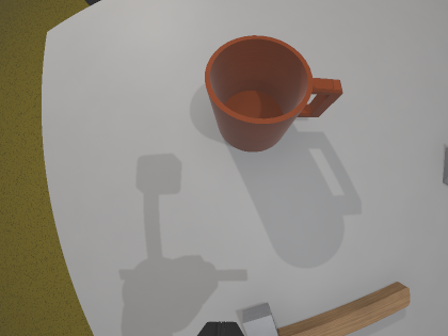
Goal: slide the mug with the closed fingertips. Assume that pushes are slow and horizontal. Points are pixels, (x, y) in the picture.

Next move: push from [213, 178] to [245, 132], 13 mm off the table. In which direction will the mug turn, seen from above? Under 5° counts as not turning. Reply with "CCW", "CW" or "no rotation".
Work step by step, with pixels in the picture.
In the picture, it goes mostly up.
The center of mass is at [262, 103]. Projected to the push's height, it's at [259, 114].
The push's line passes through the center of mass.
Pushing up, through the center of mass, slides it with almost no turn.
Answer: no rotation
